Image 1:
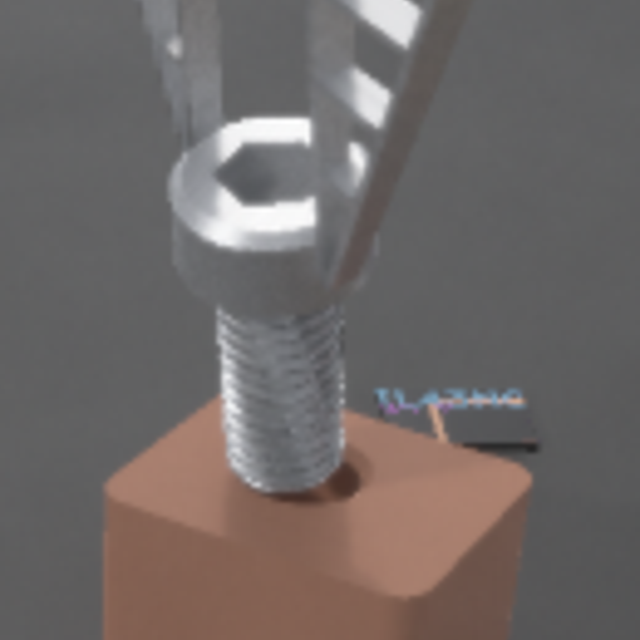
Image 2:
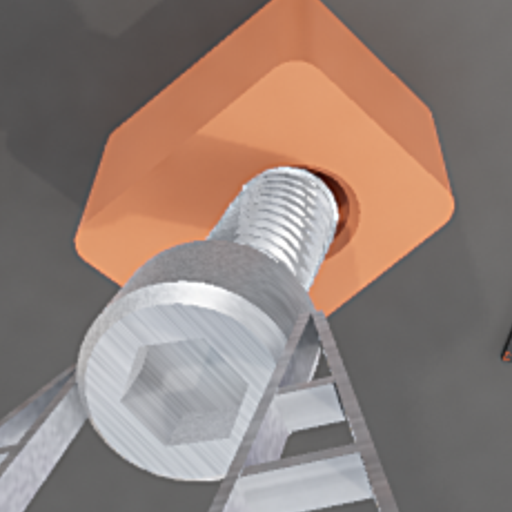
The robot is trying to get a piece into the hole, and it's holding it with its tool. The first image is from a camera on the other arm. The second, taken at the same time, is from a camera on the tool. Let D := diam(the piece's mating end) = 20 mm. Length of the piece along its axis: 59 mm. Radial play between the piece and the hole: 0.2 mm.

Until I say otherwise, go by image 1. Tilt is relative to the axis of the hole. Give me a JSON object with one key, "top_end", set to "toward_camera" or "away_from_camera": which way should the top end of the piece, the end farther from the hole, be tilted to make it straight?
{"top_end": "away_from_camera"}
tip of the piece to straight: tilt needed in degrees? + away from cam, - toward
-16°
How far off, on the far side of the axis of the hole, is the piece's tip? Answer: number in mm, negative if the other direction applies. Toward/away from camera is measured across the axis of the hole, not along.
-3.2
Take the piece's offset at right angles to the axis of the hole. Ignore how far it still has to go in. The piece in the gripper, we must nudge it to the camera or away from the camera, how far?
Away from the camera, 3.2 mm.
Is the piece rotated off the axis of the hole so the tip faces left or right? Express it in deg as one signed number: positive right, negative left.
+5
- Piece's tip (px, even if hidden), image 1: [285, 454]
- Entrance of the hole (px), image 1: [303, 467]
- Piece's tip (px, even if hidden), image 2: [288, 212]
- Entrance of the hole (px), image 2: [298, 217]
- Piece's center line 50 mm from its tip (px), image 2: [205, 357]
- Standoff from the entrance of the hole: 4.1 mm
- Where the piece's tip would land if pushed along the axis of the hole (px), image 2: [288, 200]
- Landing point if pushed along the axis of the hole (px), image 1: [283, 475]
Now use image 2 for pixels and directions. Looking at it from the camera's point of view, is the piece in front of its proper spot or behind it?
front
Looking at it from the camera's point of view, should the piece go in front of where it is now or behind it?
behind
